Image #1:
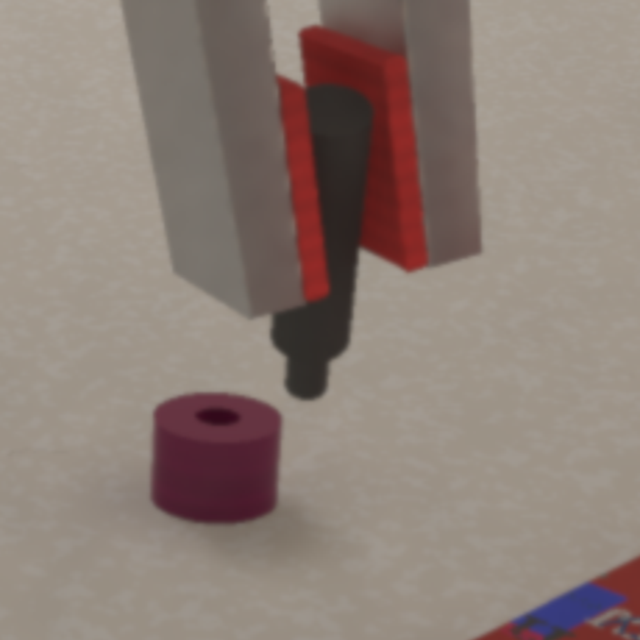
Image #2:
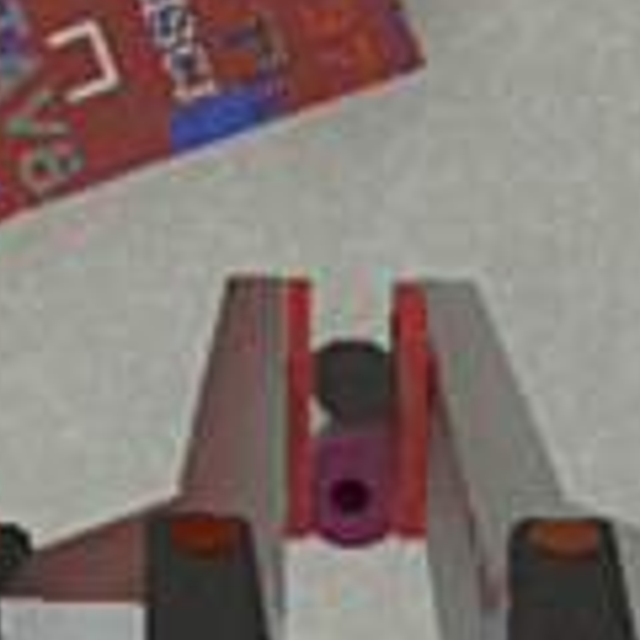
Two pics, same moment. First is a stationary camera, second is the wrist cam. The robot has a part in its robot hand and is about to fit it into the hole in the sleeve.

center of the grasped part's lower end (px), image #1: (305, 386)
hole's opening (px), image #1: (218, 416)
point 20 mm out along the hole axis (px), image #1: (228, 229)
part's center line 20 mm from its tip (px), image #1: (320, 220)
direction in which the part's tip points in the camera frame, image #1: [-0.02, 0.69, 0.73]
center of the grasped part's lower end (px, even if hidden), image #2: (341, 374)
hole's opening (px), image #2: (349, 496)
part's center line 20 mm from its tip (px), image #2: (349, 378)
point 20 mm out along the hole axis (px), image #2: (325, 573)
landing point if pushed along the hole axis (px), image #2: (353, 343)
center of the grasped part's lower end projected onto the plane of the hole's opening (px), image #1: (298, 486)
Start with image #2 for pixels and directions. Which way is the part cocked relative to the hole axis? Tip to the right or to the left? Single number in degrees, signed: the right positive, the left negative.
-3
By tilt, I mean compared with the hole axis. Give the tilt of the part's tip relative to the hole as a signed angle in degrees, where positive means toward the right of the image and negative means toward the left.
-3°
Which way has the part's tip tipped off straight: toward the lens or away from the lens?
Away from the lens, by 20°.
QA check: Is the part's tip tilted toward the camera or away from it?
The tip is tilted 20° away from the camera.
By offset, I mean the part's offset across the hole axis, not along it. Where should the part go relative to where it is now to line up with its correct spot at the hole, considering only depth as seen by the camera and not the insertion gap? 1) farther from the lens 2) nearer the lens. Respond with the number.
1
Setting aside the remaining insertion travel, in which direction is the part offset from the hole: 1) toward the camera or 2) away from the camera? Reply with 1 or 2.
1
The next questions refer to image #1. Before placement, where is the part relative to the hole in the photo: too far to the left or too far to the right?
It's too far to the right.
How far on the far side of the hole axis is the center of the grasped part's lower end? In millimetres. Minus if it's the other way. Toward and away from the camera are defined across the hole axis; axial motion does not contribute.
-16
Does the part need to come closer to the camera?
No.
